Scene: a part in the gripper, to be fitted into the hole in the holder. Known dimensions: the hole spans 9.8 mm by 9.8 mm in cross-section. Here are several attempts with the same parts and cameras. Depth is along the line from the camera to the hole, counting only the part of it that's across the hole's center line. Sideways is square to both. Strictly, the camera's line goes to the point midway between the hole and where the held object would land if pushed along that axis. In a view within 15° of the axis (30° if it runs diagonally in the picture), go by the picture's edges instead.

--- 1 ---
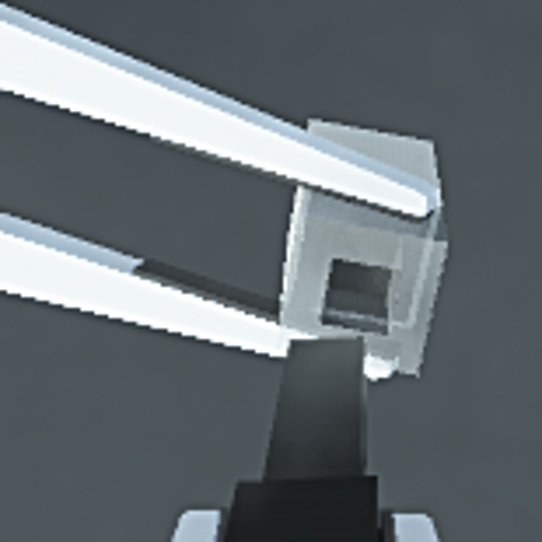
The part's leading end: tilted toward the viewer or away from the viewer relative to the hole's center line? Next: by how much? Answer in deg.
6.3° away
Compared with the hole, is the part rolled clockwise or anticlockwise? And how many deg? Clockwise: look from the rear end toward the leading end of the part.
14.0° anticlockwise
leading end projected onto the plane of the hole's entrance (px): (331, 302)

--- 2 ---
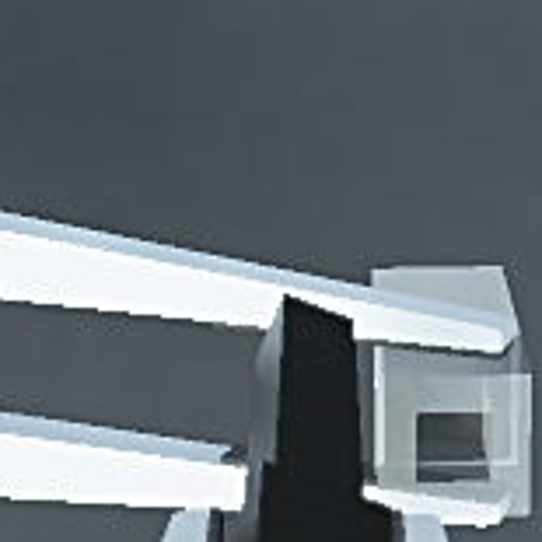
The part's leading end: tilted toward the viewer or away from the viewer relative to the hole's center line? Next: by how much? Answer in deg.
2.9° toward
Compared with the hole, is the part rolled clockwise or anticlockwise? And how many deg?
24.1° clockwise
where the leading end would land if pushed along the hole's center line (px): (306, 320)

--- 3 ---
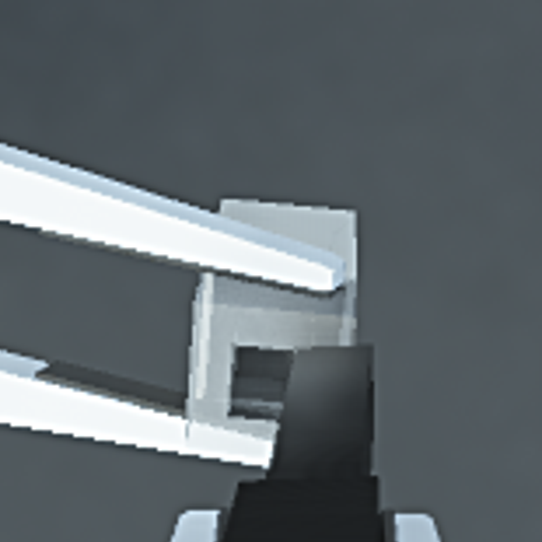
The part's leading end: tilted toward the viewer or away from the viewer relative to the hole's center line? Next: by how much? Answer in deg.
4.3° away
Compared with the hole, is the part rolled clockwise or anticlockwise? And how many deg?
8.9° anticlockwise
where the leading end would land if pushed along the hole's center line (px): (336, 376)

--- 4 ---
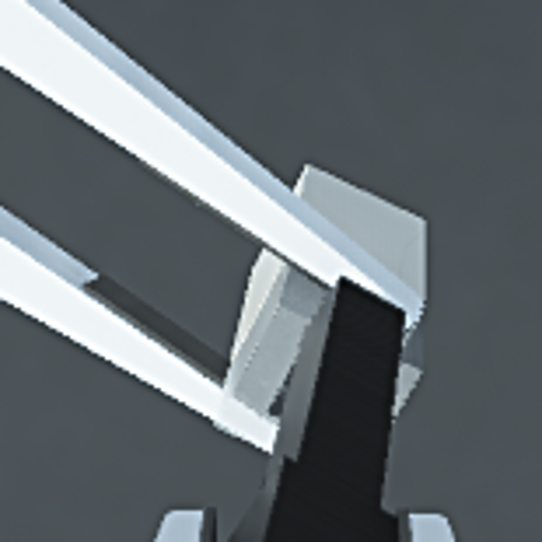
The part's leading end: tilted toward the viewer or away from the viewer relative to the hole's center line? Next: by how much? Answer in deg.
2.8° away
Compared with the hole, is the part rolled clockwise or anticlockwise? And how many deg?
4.0° clockwise
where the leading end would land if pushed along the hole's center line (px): (355, 309)

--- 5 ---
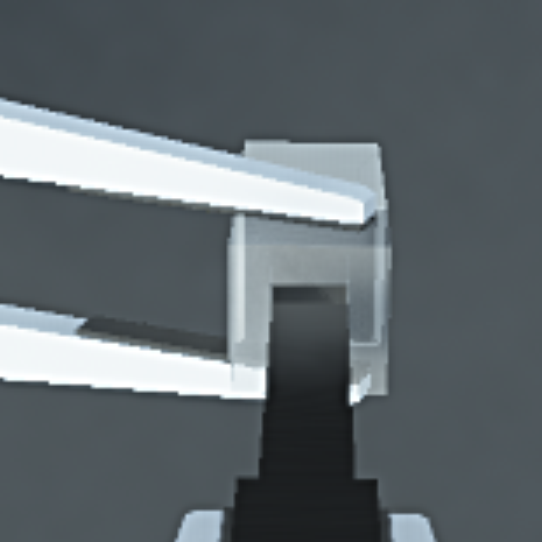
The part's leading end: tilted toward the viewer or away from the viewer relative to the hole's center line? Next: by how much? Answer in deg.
0.0°
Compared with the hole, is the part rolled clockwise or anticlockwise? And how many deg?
0.0°
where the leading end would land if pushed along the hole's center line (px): (309, 321)

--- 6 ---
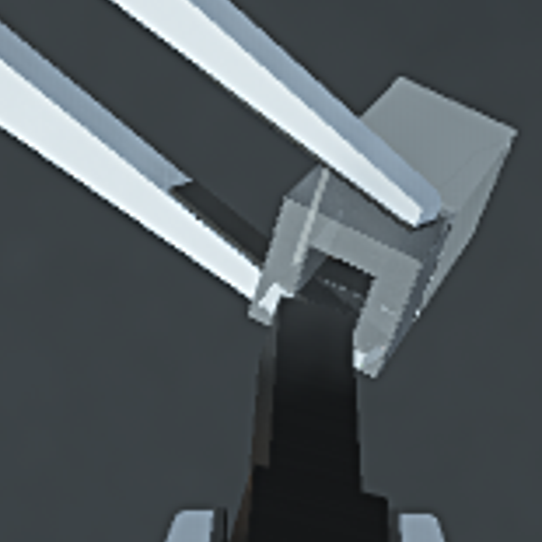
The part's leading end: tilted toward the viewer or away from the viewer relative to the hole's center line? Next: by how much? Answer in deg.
18.5° away
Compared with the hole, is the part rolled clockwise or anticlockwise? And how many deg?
2.6° anticlockwise
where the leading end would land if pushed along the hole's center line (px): (360, 267)

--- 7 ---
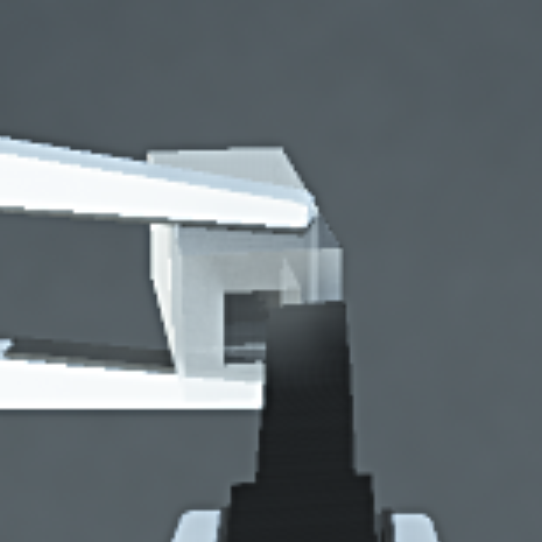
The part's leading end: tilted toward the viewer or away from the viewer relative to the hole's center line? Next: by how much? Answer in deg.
3.9° away
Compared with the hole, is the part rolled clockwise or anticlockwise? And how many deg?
6.0° anticlockwise
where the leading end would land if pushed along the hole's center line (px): (300, 315)

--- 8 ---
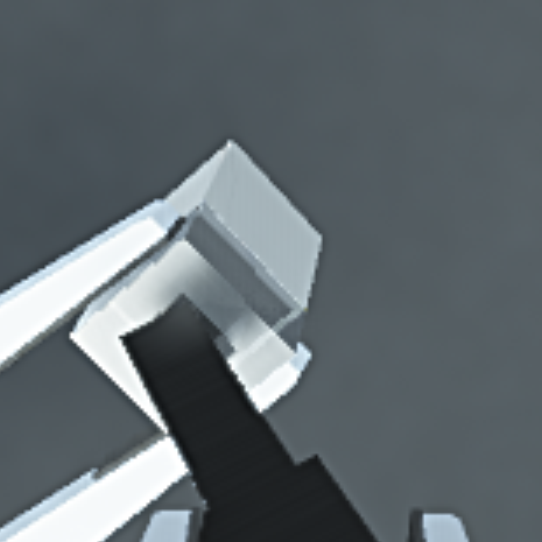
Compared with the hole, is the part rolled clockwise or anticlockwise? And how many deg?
20.3° clockwise
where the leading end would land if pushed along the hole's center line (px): (174, 336)
